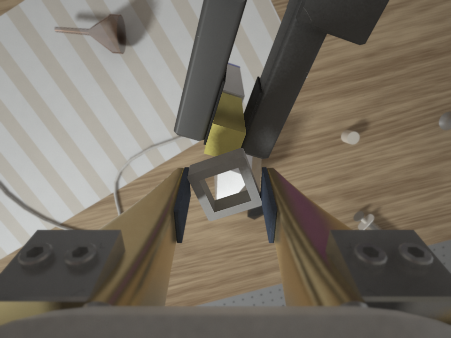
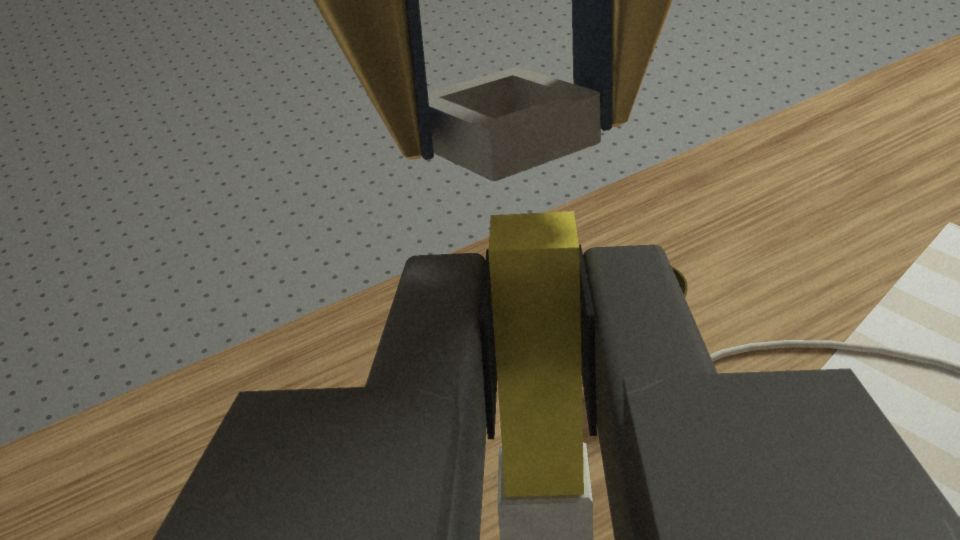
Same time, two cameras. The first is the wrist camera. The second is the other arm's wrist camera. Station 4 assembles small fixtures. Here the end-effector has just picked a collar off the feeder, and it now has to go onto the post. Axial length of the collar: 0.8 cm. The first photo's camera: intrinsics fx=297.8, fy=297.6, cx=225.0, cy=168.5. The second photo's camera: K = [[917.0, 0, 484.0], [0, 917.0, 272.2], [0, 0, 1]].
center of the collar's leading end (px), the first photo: (225, 179)
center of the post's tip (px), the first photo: (224, 143)
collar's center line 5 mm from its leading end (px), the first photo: (225, 186)
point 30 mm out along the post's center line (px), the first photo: (223, 183)
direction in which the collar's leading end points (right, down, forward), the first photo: [-0.01, -0.47, 0.88]
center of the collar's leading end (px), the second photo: (507, 144)
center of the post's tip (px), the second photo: (532, 230)
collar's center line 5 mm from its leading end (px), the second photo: (505, 114)
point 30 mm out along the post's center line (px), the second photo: (524, 39)
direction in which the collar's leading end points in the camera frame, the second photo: [0.08, 0.87, 0.48]
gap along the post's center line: 11.0 mm
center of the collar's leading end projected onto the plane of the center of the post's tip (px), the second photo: (511, 207)
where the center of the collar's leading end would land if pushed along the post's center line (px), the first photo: (225, 166)
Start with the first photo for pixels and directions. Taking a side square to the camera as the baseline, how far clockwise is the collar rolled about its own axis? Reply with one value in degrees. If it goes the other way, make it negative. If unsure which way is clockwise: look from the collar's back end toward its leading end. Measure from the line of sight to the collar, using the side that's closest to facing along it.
-19
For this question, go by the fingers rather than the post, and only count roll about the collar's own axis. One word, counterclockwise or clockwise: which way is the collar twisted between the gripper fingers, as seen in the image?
counterclockwise
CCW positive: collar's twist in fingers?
+20°
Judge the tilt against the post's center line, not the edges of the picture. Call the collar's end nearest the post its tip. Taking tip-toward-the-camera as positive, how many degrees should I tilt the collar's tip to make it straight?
2 degrees
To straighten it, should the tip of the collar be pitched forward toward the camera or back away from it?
The tip should be pitched forward toward the camera.
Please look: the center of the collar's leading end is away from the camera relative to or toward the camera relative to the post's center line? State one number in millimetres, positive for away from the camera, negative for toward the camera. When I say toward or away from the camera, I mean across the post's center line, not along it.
10.4
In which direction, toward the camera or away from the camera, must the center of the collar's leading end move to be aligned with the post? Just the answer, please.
toward
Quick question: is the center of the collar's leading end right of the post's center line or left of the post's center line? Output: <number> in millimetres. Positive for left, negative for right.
-0.6
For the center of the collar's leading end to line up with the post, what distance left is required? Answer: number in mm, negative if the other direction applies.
0.6
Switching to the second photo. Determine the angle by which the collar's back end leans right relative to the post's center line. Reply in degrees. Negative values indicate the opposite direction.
-1
